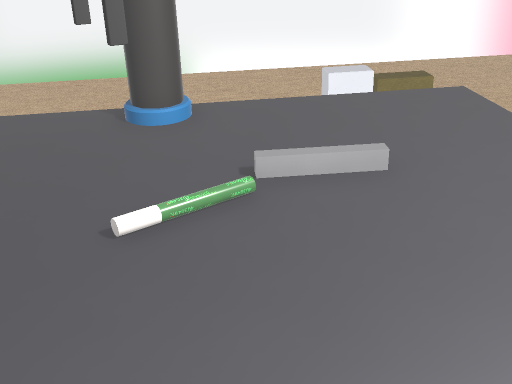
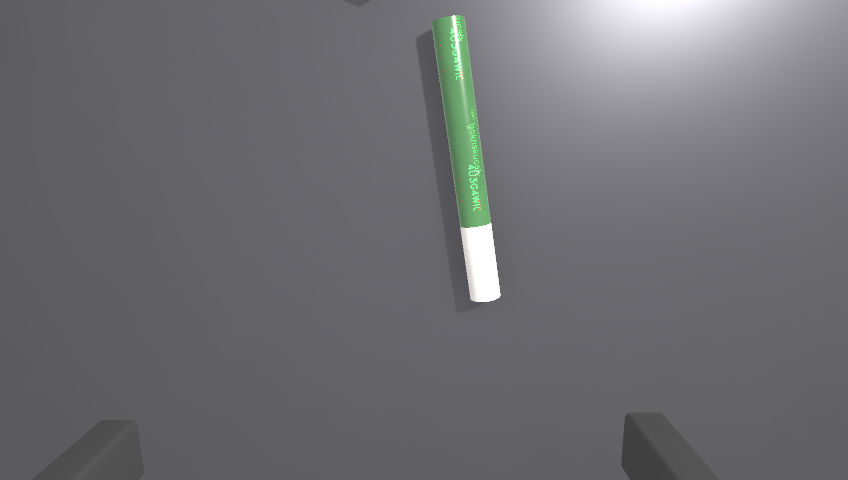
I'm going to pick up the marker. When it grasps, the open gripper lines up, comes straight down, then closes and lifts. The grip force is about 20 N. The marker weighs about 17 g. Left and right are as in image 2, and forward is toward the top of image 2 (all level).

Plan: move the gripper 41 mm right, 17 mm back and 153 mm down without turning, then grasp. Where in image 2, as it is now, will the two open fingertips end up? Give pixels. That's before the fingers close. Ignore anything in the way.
(387, 294) and (578, 291)

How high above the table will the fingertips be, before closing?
6 mm

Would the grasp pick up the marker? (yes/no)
yes

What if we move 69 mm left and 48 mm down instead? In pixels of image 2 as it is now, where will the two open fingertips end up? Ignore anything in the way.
(12, 349) and (339, 345)
